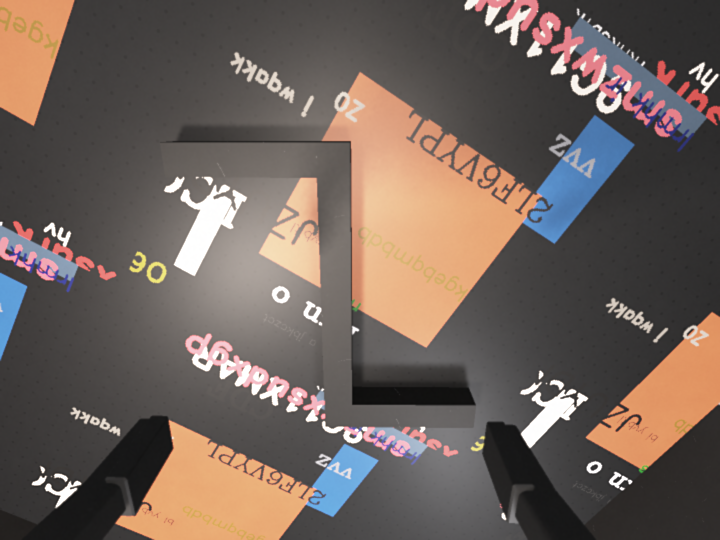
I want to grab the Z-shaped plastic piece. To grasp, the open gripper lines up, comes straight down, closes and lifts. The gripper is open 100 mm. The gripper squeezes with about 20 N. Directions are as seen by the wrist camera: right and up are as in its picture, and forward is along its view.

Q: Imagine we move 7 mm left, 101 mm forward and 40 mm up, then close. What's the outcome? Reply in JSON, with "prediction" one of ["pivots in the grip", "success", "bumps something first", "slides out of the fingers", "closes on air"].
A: {"prediction": "success"}

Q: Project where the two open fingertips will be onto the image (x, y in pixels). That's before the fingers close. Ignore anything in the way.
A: (241, 291) and (417, 294)
